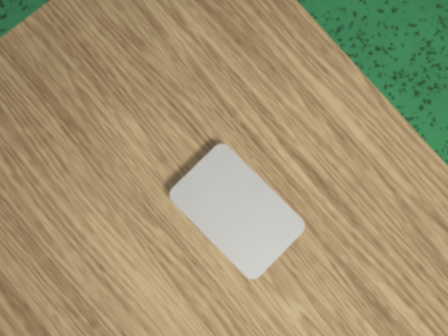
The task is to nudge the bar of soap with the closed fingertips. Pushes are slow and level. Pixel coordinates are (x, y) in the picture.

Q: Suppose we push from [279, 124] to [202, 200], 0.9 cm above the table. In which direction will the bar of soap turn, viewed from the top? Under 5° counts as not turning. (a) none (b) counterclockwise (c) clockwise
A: b
